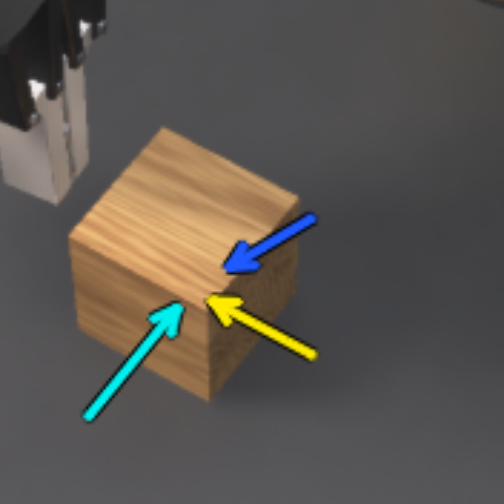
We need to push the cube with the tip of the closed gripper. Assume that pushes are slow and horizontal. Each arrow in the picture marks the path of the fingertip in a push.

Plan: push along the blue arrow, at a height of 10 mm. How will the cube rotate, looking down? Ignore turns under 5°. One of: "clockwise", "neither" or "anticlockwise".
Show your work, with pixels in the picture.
The push goes from (311, 218) to (229, 267).
In the picture, it goes mostly left.
The center of mass is at (186, 264). Projected to the push's height, it's at (187, 294).
The push's line passes through the center of mass.
Pushing left, through the center of mass, slides it with almost no turn.
Answer: neither
